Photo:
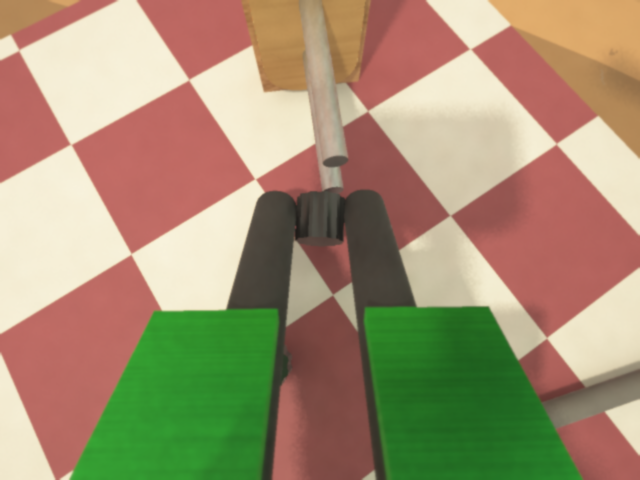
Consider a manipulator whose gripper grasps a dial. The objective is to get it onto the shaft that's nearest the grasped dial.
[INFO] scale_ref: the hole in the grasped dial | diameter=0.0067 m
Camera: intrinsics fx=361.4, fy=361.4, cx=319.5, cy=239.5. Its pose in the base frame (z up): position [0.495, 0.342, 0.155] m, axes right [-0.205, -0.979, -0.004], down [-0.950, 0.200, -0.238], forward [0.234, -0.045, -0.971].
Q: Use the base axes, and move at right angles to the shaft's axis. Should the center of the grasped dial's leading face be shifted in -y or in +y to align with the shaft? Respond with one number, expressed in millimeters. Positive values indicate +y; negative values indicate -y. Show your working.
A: Move right ≈ 3.9 mm, along [-0.07, -1.00, 0.07]
Move away from the camera ≈ 0.1 mm, along [0.00, -0.07, -1.00]
y: 3.9 × -1.0 + 0.1 × -0.07 = -3.9 mm
=> -3.9

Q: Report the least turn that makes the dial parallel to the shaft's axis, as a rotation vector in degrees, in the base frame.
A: [0, 2, 10]

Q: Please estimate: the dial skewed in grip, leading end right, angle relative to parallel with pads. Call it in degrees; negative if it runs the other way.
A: 3

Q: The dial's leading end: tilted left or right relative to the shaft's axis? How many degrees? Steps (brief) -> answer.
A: Leading end at [320, 198]
10 mm back along its center line: [319, 231]
If it were straight, that would be at [325, 230]
The difference has a component of 6.0 px left
At about 3.42 px/mm, that's 6.0 / 3.42 = 1.8 mm
Its back end leans asin(1.8 / 10) = 10° that way, so its leading end points right
=> 10 deg right

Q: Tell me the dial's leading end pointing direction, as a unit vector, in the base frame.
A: [0.97, -0.24, 0.04]

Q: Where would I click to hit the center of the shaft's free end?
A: [333, 191]

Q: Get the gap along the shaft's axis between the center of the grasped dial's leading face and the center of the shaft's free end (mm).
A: 1.9

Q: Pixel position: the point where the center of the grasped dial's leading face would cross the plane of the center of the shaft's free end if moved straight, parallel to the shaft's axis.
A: [320, 192]

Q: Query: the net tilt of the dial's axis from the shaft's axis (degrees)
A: 10
